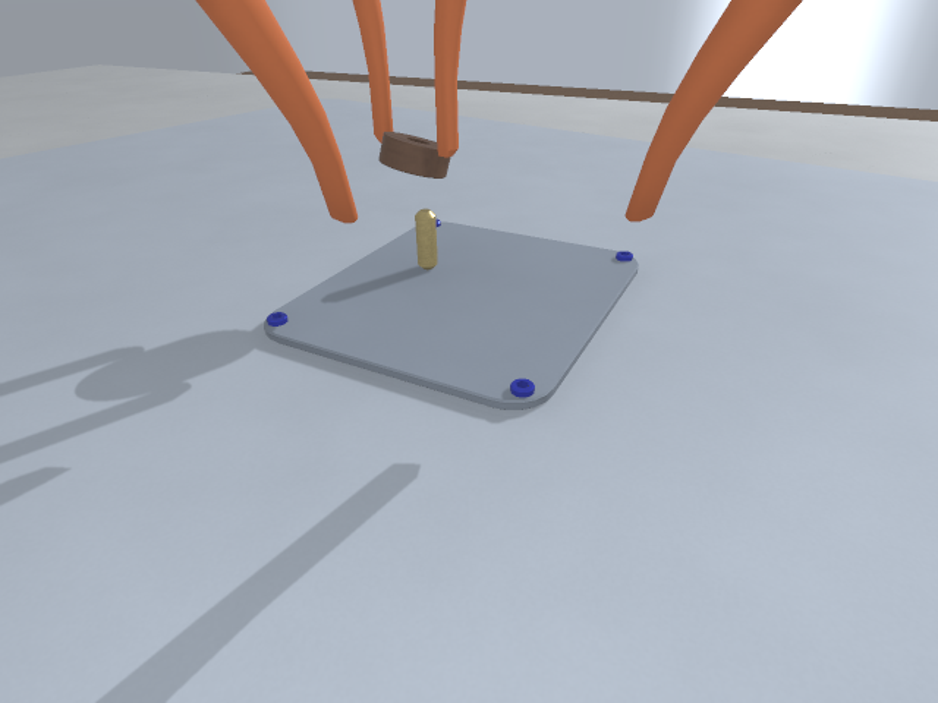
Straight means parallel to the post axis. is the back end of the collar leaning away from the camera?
yes
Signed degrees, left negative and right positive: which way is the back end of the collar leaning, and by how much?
+15°
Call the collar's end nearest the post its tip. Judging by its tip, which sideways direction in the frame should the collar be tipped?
Right
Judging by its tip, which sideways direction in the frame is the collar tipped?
Left
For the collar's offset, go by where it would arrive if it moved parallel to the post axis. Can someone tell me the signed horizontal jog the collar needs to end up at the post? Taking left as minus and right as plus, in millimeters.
+2.8 mm
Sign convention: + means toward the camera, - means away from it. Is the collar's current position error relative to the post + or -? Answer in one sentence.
The error is +.
